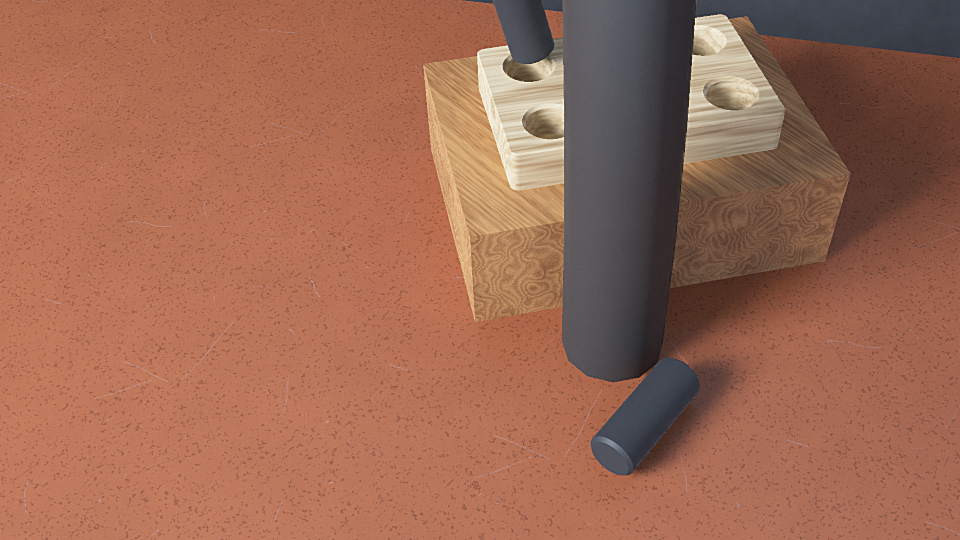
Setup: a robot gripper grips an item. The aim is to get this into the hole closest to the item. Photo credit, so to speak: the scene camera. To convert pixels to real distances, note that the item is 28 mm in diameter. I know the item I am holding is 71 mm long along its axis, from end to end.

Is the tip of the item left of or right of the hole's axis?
right

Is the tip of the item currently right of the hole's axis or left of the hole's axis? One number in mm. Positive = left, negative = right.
-2.8

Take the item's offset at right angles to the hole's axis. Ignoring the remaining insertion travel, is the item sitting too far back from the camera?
Yes.

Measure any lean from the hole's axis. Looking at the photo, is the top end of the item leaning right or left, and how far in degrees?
Left, 15°

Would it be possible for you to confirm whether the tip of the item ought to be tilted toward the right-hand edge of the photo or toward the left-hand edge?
It ought to be tilted toward the left-hand edge.

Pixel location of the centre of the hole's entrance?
(529, 65)

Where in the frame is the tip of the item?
(533, 52)

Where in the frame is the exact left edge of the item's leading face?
(515, 56)

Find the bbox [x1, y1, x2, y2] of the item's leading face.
[515, 40, 551, 64]

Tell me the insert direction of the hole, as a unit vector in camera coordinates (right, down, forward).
[0.04, 0.68, 0.73]

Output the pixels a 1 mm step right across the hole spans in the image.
1.6

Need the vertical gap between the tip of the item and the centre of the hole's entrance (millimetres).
6.0 mm

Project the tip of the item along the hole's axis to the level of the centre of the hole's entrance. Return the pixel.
(533, 60)

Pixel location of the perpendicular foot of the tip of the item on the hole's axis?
(529, 57)
